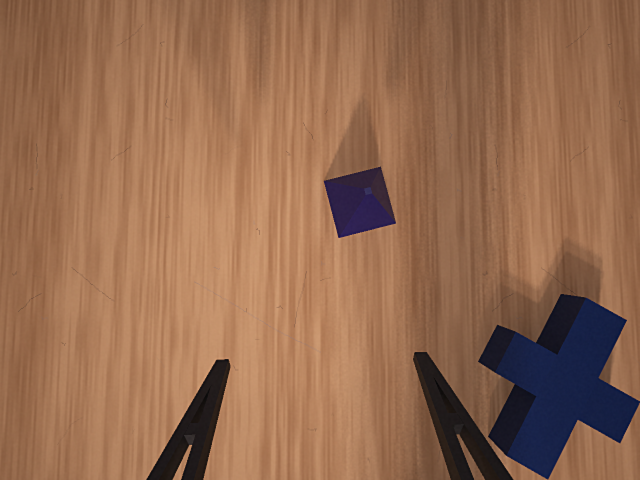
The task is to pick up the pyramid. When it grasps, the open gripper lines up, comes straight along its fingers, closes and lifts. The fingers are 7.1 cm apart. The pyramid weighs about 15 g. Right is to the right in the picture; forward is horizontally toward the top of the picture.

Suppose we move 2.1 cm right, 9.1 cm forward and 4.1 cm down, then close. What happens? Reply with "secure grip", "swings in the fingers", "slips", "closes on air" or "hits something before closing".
closes on air
